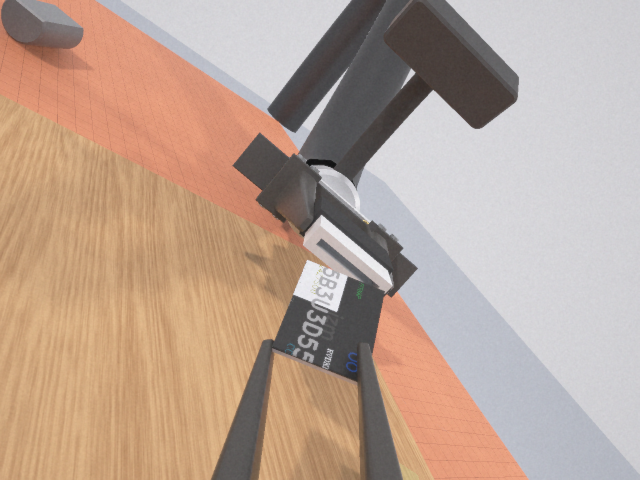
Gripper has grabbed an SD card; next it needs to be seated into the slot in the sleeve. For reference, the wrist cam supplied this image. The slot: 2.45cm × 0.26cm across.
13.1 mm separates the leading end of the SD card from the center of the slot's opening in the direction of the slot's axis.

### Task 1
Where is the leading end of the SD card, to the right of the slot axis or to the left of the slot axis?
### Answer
left
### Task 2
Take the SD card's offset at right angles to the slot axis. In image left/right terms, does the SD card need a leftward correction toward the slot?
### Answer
No
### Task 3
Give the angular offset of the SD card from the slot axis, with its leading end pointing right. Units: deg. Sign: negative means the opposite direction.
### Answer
15
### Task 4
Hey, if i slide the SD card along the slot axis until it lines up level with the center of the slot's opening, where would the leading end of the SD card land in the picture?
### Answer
(343, 262)
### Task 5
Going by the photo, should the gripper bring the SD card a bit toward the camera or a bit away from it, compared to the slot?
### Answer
A bit away from the camera, 1.3 mm.
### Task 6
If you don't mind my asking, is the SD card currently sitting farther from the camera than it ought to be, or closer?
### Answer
closer
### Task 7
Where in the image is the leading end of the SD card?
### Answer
(345, 277)
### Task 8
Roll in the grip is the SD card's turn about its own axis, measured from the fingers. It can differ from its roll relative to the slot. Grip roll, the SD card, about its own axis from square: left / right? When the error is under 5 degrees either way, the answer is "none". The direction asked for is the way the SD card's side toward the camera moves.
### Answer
right
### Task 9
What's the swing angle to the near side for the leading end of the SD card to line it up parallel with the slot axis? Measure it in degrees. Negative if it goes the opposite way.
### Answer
-21
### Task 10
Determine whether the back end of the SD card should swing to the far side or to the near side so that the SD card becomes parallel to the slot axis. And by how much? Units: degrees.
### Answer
near side, 21 degrees
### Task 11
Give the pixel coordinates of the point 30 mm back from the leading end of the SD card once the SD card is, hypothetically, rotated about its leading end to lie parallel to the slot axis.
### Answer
(348, 325)
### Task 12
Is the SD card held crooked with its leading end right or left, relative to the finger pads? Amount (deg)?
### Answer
right, 12 degrees
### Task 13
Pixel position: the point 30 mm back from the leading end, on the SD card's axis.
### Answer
(320, 361)
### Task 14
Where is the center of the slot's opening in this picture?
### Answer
(348, 265)
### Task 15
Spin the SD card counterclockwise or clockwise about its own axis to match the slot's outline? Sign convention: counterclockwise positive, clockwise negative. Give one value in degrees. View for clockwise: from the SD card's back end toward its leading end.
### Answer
-21
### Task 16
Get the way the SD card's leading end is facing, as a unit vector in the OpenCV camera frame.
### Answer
[0.24, -0.61, 0.76]
